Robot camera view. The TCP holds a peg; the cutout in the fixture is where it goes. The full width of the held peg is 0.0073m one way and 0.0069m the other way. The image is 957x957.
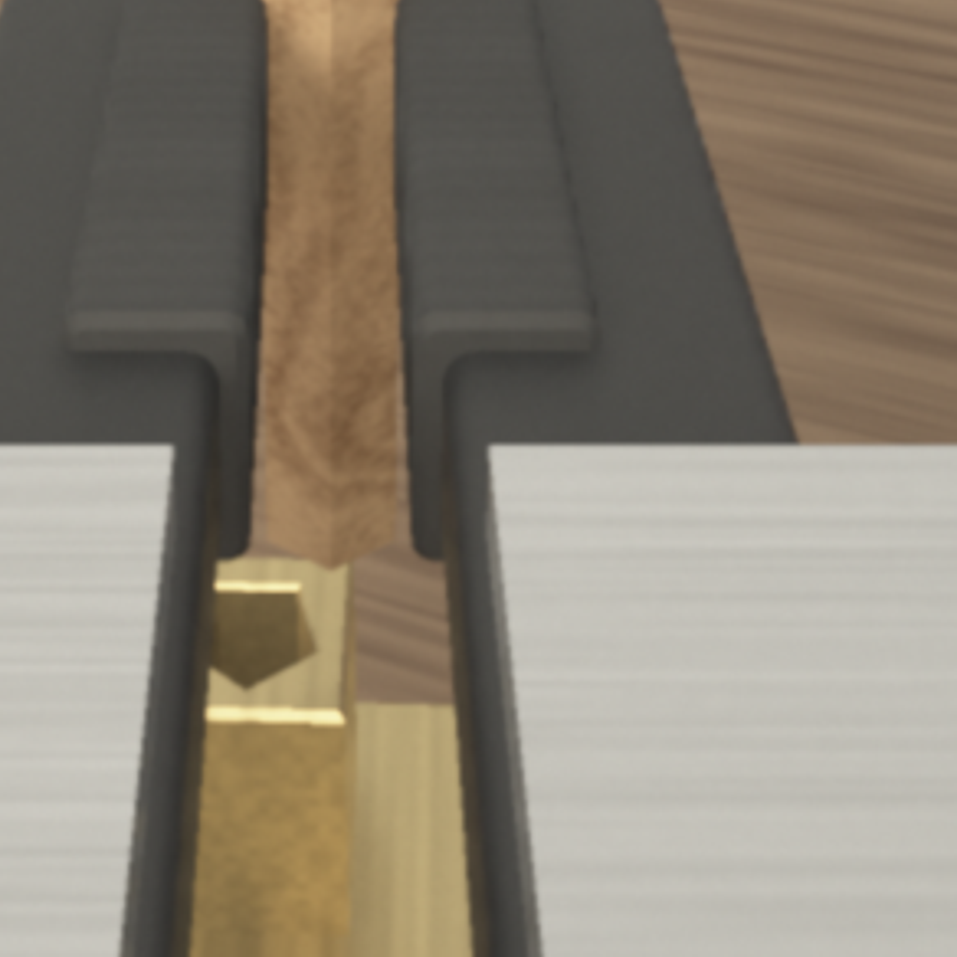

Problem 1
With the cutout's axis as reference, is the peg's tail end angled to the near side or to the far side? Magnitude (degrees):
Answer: 5° to the far side
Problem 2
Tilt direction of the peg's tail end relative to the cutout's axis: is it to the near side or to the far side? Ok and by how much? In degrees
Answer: 5° to the far side
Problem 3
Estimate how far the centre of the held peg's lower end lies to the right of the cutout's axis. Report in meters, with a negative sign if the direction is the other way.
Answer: 0.0048
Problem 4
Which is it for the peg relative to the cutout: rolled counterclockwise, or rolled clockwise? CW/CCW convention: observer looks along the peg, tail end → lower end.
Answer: counterclockwise
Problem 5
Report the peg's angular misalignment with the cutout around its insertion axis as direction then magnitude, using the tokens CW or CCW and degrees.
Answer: CCW 3
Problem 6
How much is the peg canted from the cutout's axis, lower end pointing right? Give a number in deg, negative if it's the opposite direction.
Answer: -1
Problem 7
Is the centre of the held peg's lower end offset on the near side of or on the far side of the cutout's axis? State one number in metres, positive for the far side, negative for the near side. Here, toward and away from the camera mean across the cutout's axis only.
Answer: -0.0022
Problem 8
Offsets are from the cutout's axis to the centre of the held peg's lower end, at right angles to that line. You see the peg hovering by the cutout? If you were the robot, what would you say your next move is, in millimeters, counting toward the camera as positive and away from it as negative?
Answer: -2.2 mm
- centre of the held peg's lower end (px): (331, 525)
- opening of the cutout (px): (252, 630)
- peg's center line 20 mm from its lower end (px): (331, 220)
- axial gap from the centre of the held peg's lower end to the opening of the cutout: 0.0102 m
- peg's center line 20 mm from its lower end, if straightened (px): (324, 240)
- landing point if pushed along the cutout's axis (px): (333, 657)
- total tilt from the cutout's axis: 5°
